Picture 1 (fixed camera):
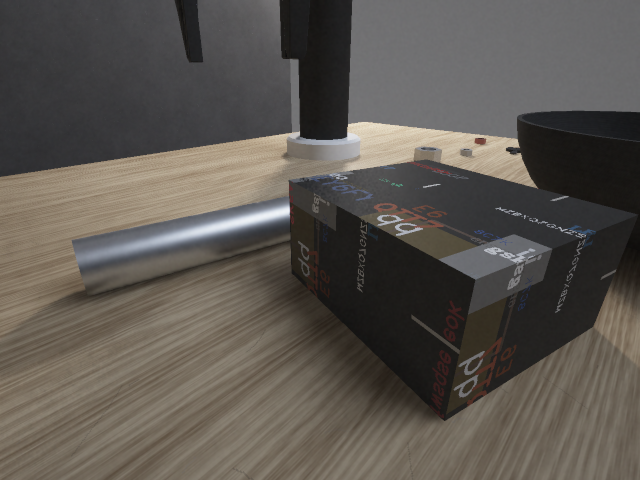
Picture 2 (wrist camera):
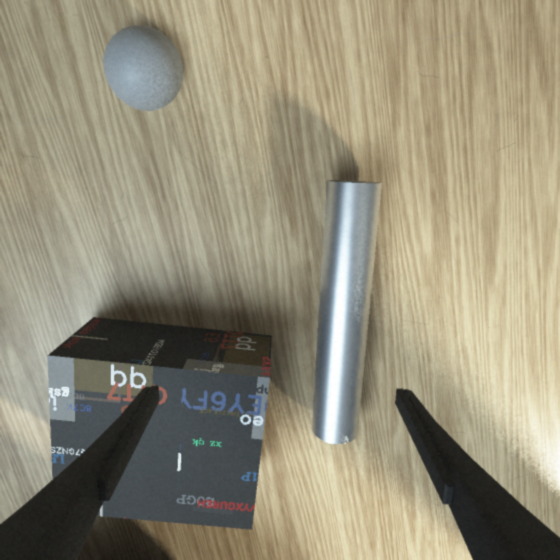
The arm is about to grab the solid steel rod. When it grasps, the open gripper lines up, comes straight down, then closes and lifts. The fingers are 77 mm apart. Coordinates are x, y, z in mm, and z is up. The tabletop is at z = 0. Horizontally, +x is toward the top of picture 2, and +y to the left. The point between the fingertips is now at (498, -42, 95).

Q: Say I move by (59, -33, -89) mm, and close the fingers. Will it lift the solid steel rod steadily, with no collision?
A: No
